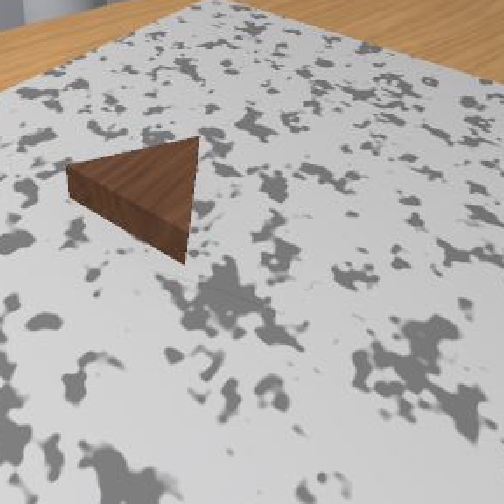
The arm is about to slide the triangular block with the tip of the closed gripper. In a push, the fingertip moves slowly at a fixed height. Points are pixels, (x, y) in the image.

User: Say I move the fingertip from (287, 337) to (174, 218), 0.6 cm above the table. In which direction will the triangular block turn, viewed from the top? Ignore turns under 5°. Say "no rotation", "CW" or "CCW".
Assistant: CW
